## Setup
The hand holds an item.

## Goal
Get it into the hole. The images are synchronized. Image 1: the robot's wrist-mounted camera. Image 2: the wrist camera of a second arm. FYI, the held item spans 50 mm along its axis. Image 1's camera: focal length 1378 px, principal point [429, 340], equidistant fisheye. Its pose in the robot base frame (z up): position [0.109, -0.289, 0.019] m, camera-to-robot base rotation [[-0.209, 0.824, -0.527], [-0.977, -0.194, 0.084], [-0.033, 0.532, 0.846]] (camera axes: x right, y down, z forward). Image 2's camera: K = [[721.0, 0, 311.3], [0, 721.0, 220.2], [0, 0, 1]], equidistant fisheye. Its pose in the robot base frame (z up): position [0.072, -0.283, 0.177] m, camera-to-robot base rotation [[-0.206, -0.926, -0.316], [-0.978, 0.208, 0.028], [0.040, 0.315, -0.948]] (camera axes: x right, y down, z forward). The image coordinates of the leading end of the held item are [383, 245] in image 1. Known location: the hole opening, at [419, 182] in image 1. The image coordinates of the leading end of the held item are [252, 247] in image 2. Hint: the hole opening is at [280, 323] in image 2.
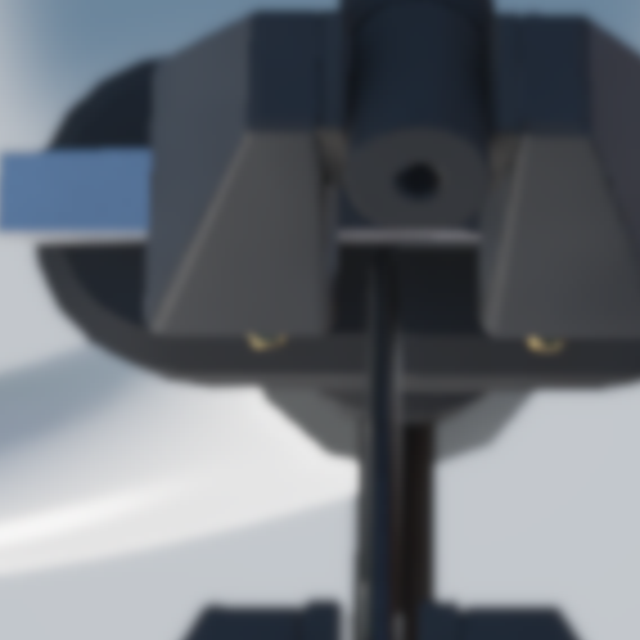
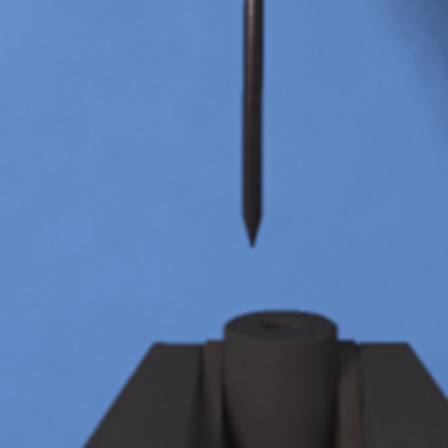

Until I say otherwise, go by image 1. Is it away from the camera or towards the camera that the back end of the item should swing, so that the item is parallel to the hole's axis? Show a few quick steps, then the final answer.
If it were straight, the item would be seen about 44° from end-on
It's seen about 40° from end-on
Its back end leans 44 - 40 = 4° towards the camera, so its leading end points away from the camera
Answer: Away
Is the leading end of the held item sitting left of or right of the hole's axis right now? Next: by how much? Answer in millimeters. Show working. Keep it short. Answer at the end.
Leading end at [383, 245], hole at [419, 182]
Gap along the axis ≈ 8.1 mm
Pushed straight in, it lands at [384, 177]
Its miss has a component of 35.0 px left
Scale that way ≈ 12.1 px/mm
Offset = 35.0 / 12.1 = 2.9 mm
Answer: Left, 2.9 mm
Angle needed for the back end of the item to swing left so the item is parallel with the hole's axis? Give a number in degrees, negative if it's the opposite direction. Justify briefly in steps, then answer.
Leading end at [383, 245]
30 mm back along its center line: [381, 551]
If it were straight, that would be at [380, 570]
The difference has a component of 2.0 px right
At about 15.74 px/mm, that's 2.0 / 15.74 = 0.1 mm
Its back end leans asin(0.1 / 30) = 0° that way
Answer: 0
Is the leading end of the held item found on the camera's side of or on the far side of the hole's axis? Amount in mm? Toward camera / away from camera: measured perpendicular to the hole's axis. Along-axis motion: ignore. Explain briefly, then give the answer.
Image 1: leading end at [383, 245], hole at [419, 182]
Image 2: leading end at [252, 247], hole at [280, 323]
Let g be the gap along the axis, d the offset away from image 1's camera, and s the offset to the right in image 1
s ≈ -2.9 mm
In image 1 it looks 4.9 mm out along the axis: 0.66 g + 0.75 d + 0.01 s = 4.9
In image 2 it looks 7.9 mm out along the axis: 0.96 g - 0.28 d = 7.9
Solving: g = 8.1 mm, d = -0.5 mm
Answer: Camera's side, 0.5 mm
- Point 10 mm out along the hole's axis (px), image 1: [420, 266]
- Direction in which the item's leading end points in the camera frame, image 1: [-0.02, -0.69, 0.72]
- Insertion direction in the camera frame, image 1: [-0.02, -0.74, 0.67]
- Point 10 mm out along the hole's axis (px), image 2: [280, 230]
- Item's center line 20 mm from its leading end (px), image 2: [253, 56]
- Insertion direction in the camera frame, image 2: [-0.01, 0.99, 0.14]
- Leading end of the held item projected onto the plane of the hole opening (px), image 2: [253, 322]
